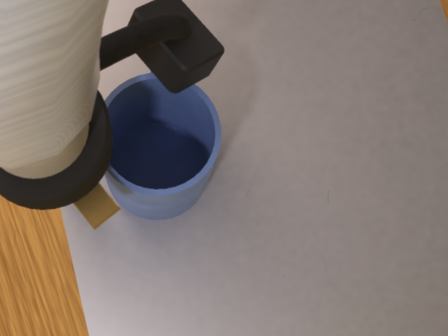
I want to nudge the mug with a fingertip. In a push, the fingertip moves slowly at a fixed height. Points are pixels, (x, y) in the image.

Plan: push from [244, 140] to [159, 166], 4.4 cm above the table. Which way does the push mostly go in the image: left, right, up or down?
left

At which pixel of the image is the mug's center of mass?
[157, 145]

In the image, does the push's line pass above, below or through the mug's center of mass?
Below it

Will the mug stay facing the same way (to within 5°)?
No
